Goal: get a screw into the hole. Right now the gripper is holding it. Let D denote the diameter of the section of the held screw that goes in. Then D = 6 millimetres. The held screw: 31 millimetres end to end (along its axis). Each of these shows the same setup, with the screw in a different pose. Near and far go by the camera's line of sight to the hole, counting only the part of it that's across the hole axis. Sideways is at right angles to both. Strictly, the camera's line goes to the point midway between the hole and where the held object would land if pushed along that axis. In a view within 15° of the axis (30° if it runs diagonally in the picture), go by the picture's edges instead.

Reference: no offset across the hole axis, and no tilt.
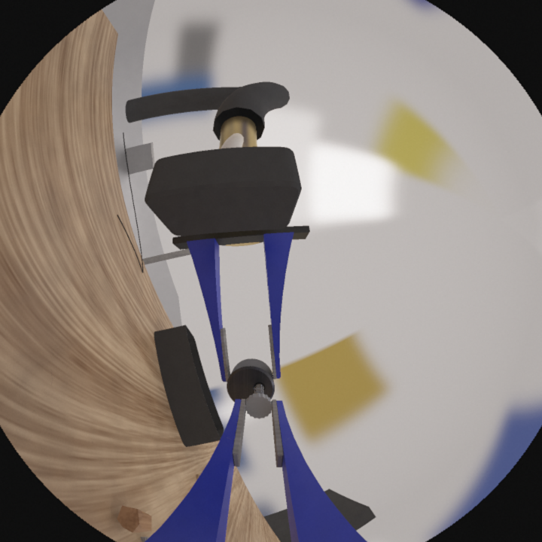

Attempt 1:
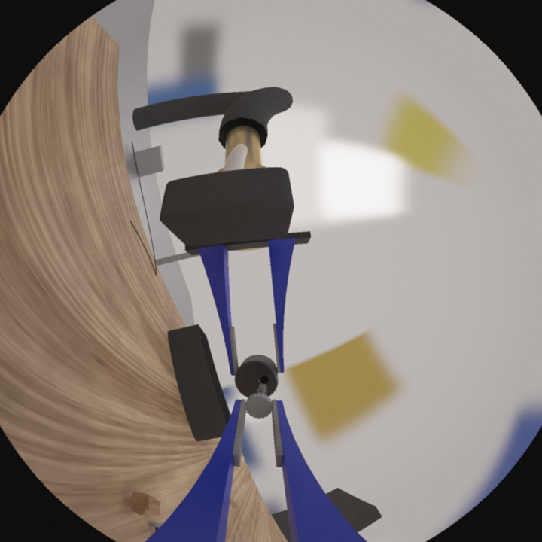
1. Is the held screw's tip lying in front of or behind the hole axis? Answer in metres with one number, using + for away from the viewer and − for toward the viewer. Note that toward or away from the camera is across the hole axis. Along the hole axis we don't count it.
0.0000

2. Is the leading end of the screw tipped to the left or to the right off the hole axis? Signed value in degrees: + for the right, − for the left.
1

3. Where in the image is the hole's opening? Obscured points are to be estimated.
(263, 380)

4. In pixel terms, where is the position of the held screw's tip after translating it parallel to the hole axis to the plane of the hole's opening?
(264, 380)

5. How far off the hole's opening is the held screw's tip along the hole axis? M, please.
0.0150 m

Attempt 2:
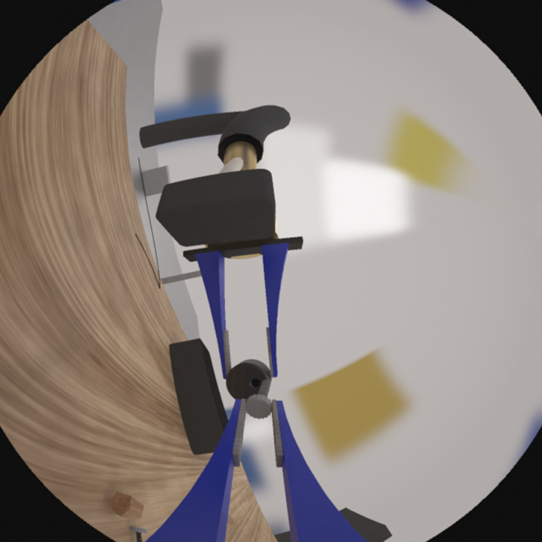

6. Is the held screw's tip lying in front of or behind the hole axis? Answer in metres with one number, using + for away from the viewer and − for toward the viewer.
-0.0063

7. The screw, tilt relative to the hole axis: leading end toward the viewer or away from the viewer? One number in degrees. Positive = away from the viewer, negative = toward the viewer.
-15

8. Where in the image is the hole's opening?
(255, 383)

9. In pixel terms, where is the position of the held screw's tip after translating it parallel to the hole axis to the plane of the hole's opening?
(267, 379)

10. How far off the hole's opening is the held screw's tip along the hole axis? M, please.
Hard to tell from this far: probably 0.0010 to 0.0170 m. A closer look would help.

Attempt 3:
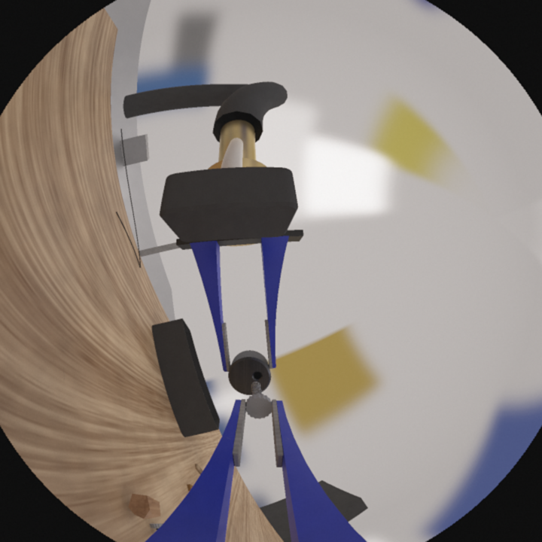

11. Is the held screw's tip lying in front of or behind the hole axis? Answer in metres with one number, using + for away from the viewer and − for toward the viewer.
-0.0001

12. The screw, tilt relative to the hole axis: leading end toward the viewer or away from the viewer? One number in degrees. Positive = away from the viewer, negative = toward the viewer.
-2

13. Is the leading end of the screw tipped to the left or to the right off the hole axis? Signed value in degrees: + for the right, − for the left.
-2

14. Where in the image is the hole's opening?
(257, 376)

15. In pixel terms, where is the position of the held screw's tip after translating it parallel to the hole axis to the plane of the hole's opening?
(255, 376)

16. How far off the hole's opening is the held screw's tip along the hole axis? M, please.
0.0183 m

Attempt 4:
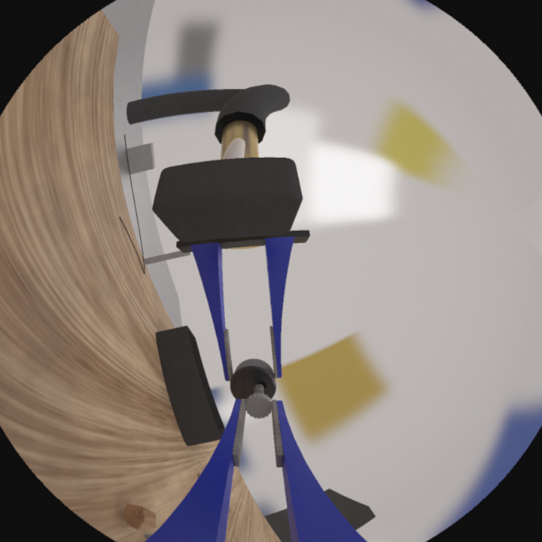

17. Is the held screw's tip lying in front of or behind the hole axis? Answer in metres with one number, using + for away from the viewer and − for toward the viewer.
-0.0012

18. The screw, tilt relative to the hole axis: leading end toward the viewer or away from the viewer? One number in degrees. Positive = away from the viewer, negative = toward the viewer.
0

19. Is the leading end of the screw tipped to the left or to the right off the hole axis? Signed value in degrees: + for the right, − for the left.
0

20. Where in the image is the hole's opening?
(261, 386)

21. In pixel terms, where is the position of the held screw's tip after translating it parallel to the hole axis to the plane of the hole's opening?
(259, 384)

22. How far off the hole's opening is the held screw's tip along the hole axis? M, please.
0.0059 m
